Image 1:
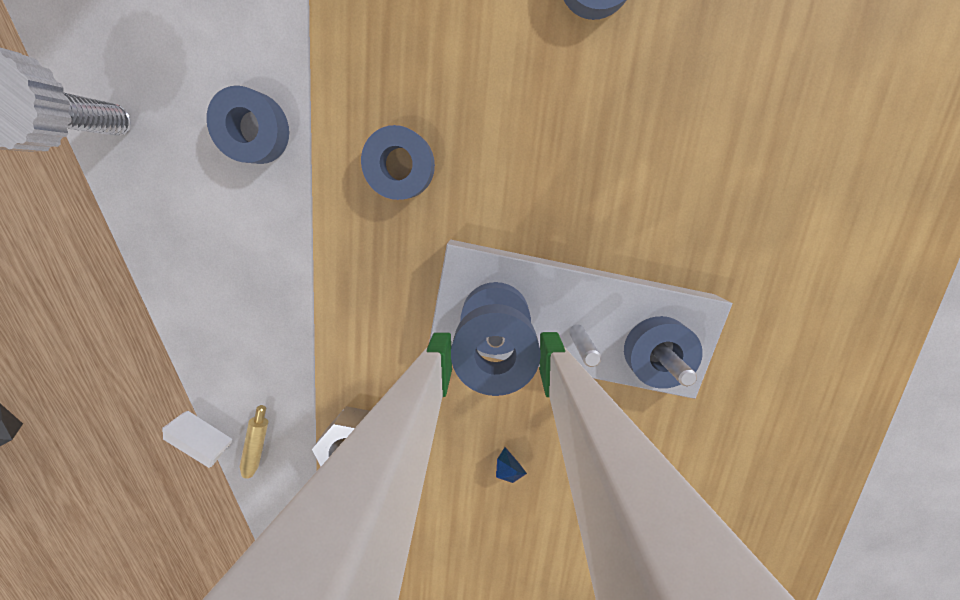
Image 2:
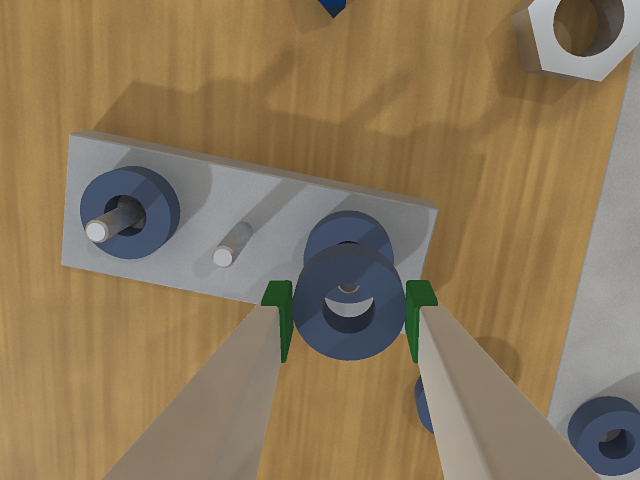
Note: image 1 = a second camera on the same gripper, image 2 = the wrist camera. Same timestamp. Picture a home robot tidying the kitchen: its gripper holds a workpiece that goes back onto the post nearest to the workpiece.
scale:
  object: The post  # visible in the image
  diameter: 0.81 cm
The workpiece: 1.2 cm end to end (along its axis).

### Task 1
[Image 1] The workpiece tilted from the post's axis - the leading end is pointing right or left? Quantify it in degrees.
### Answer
Left, 0.1 degrees

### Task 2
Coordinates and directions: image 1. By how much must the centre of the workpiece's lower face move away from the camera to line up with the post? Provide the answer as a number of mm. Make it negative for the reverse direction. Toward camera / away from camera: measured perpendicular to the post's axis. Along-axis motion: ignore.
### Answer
1.0
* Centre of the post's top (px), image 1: (495,339)
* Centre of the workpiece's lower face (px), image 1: (495,343)
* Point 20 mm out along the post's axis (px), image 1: (495,358)
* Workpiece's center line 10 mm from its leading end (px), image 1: (495,353)
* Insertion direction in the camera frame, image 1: [0.03, -0.27, 0.96]
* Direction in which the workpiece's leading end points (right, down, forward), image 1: [0.03, -0.27, 0.96]
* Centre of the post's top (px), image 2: (348,283)
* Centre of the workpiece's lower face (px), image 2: (349,294)
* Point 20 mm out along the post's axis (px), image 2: (348,306)
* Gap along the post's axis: 7.4 mm
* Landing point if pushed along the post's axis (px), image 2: (348,286)
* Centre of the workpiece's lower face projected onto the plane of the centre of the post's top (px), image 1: (495,337)
